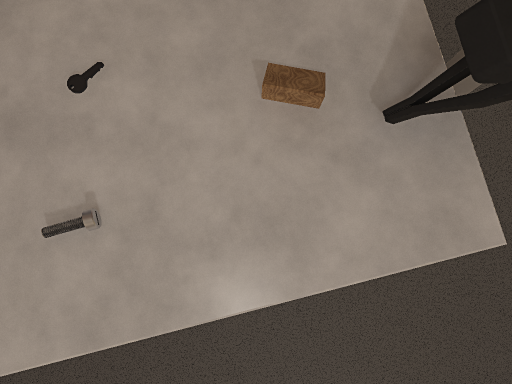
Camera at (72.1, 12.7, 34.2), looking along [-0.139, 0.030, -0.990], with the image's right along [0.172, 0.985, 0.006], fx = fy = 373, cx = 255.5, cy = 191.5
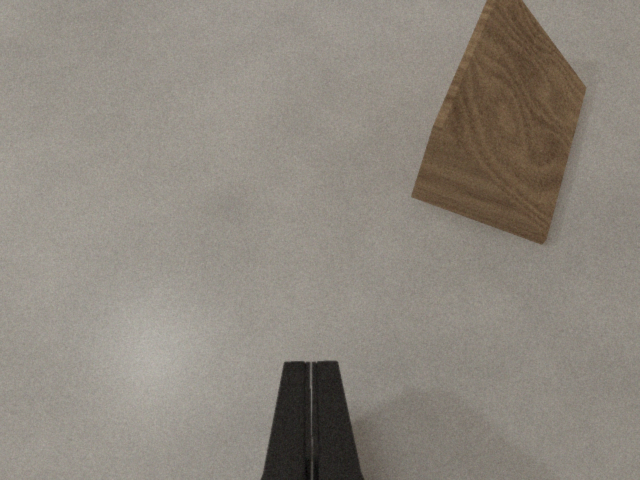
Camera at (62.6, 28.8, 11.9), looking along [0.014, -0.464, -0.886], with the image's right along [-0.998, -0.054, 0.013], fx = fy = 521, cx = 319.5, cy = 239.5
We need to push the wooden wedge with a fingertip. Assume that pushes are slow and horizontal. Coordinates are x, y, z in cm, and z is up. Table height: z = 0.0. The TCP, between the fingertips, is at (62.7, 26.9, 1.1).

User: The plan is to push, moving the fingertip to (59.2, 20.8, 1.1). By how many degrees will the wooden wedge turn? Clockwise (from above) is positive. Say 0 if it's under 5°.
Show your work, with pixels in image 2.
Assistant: The push goes from (311, 407) to (464, 164).
In image 2, it goes mostly up.
The center of mass is at (496, 113).
The push's line passes through the center of mass.
Pushing up, through the center of mass, slides it with almost no turn.
Answer: 0
